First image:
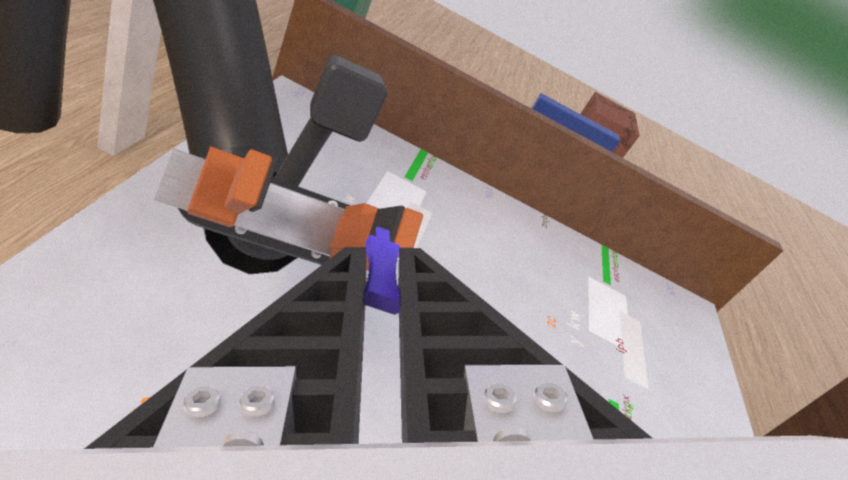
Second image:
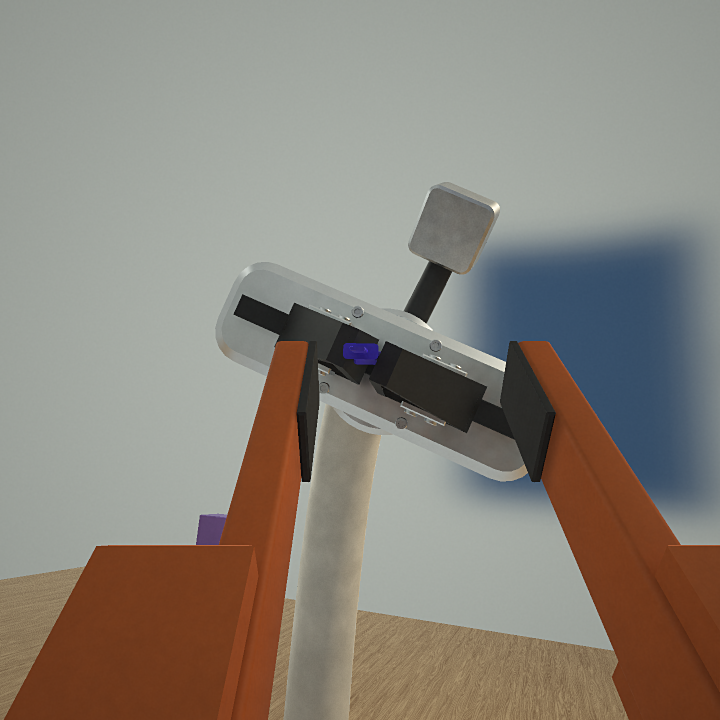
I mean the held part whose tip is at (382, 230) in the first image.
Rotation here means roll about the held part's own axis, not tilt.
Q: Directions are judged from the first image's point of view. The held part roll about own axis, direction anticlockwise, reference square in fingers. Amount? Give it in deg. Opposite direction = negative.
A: -22

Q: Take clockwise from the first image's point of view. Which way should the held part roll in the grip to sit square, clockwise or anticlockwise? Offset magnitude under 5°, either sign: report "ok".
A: Anticlockwise
